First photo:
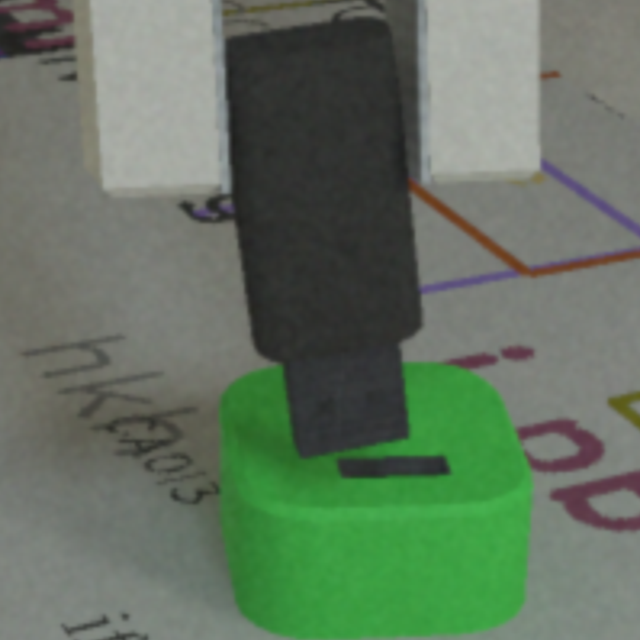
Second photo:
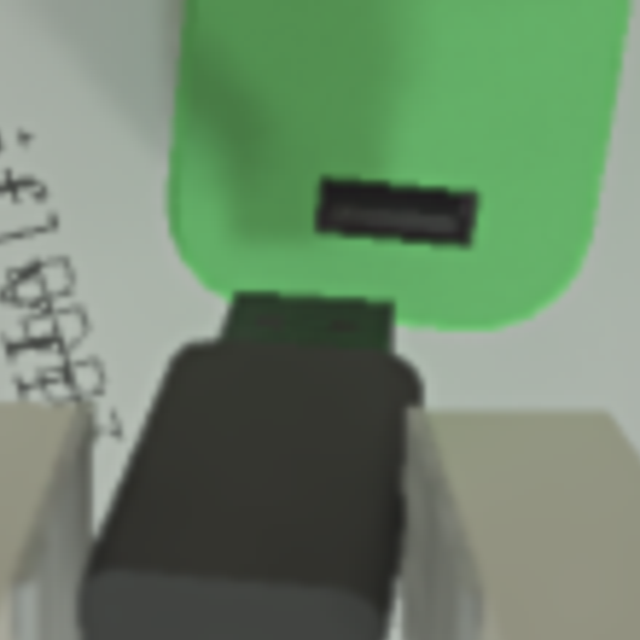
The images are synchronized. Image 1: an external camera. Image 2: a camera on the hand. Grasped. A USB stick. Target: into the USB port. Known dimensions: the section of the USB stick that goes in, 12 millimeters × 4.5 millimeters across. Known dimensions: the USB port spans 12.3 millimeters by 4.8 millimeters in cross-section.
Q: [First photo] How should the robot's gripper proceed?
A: Tilt the USB stick's tail end 8 degrees right, pivoting on its tip. Turn it 5 degrees clockwise, as seen from its tail end. Move the USB stick 4.6 mm right and 7.3 mm away from the camera. Then push it straight in.

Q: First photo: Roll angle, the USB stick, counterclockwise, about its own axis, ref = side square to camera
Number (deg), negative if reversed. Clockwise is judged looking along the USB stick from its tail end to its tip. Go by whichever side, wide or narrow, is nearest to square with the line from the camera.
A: 9
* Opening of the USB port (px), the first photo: (393, 466)
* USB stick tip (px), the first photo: (351, 440)
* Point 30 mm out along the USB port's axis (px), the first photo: (403, 209)
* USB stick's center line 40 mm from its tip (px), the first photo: (306, 76)
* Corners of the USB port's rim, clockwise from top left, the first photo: (335, 458), (445, 454), (452, 475), (341, 479)
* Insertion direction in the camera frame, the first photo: [-0.08, 0.83, 0.55]
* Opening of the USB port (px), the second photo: (396, 212)
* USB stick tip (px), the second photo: (314, 321)
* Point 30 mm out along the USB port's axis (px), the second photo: (426, 389)
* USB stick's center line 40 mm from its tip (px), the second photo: (236, 601)
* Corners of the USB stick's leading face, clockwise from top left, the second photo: (233, 288), (396, 298), (394, 354), (233, 343)
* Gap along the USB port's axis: 6.8 mm
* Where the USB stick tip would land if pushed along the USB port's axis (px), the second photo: (311, 284)
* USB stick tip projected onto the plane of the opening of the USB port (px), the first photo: (350, 497)

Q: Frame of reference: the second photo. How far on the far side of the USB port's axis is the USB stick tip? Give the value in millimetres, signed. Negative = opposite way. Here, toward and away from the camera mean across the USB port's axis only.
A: 5.1

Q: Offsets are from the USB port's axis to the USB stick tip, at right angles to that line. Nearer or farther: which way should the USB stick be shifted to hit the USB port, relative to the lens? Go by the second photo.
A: Nearer

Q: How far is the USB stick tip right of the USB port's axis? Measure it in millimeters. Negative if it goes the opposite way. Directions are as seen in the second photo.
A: -7.0
